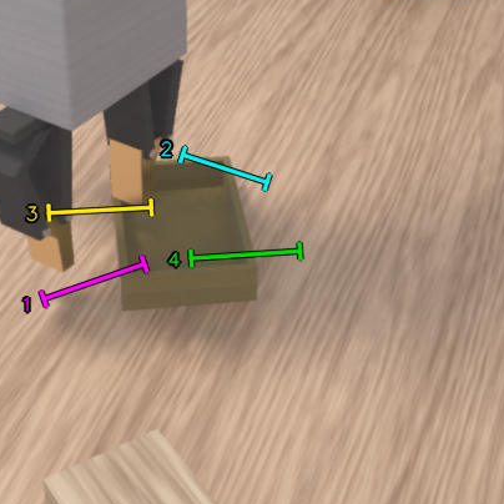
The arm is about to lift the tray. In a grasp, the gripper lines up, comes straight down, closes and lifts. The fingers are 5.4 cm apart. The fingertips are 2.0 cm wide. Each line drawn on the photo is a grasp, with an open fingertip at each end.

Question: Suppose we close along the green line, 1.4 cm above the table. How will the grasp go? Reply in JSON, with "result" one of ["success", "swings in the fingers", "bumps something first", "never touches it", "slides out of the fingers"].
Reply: {"result": "success"}
